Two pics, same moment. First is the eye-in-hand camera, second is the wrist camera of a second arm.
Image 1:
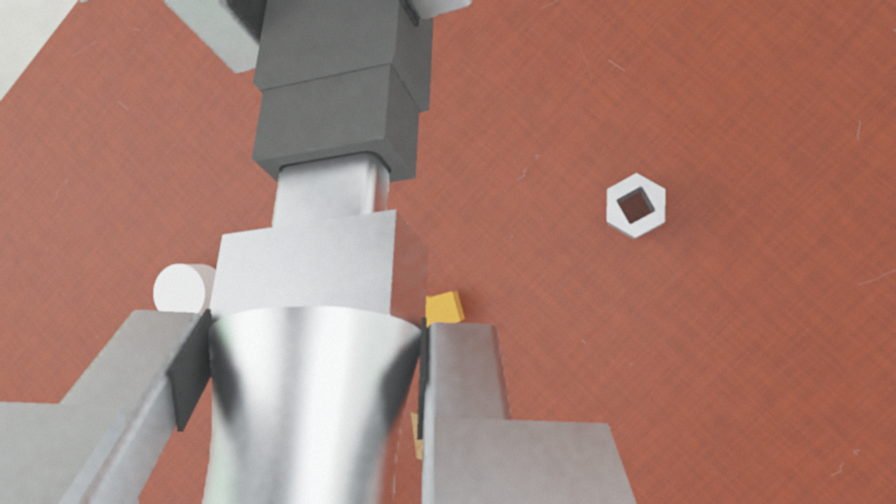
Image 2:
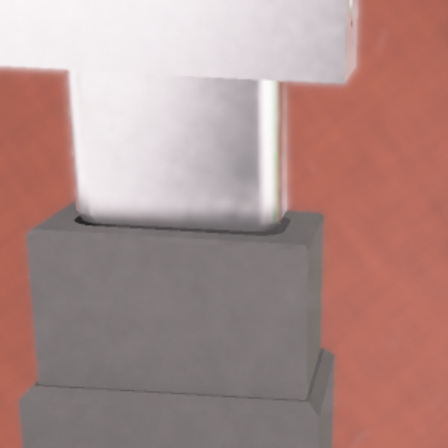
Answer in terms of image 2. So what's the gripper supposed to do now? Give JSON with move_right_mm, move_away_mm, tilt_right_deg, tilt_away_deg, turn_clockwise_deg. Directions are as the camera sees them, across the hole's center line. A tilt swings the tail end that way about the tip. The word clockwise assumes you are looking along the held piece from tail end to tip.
{"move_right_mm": 0.0, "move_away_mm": 0.1, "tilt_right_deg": 0, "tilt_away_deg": 0, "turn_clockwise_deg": 0}

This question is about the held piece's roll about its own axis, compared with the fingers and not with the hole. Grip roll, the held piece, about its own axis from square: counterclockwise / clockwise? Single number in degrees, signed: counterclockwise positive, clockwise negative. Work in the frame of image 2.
22
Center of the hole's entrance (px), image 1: (334, 170)
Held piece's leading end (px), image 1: (334, 171)
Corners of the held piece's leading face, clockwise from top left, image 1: (278, 168), (372, 151), (390, 174), (300, 189)
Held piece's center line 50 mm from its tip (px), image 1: (304, 452)
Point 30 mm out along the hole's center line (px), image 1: (317, 326)
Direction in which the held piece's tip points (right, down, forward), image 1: [0.02, -0.90, 0.43]
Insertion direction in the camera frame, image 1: [0.03, -0.91, 0.42]
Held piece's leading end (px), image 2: (184, 217)
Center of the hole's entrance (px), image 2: (184, 220)
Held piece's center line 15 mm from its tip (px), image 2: (178, 59)
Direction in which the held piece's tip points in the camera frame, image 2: [-0.05, 0.93, 0.38]
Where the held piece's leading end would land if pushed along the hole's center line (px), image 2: (184, 220)
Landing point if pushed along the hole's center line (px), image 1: (334, 170)
